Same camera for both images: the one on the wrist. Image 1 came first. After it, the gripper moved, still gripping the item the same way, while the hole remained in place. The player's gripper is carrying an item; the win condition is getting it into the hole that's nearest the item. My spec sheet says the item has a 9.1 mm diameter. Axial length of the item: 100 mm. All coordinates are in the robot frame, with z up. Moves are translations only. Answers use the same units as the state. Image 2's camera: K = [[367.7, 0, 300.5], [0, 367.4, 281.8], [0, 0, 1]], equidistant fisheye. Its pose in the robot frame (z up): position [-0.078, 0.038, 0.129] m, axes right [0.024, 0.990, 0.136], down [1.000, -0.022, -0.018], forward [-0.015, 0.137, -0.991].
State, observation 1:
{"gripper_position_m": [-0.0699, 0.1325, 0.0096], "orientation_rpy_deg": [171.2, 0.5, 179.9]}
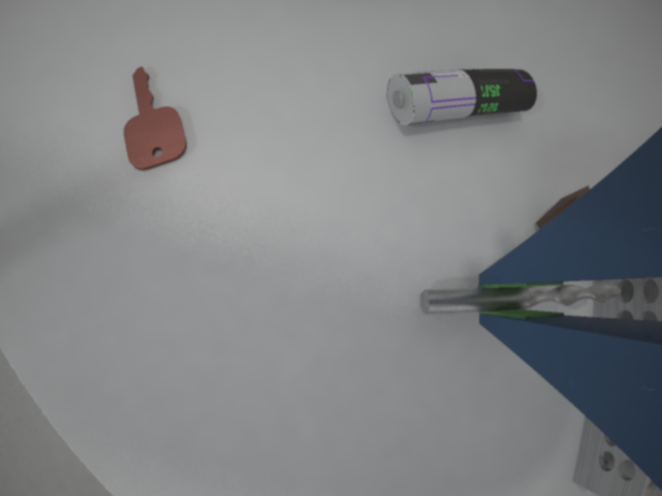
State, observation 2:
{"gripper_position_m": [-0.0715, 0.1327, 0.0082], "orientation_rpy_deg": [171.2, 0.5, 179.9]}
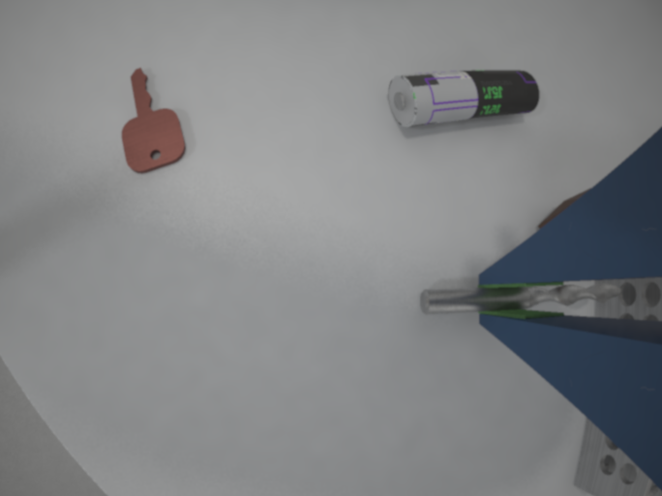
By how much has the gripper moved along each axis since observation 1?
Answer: [-0.0016, 0.0002, -0.0014]
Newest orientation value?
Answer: [171.2, 0.5, 179.9]
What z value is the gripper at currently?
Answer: 0.0082
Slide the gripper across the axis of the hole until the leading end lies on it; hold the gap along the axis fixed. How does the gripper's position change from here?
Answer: [0.0014, 0.0000, 0.0000]
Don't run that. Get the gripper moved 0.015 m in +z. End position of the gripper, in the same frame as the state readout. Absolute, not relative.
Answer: [-0.0715, 0.1327, 0.0232]
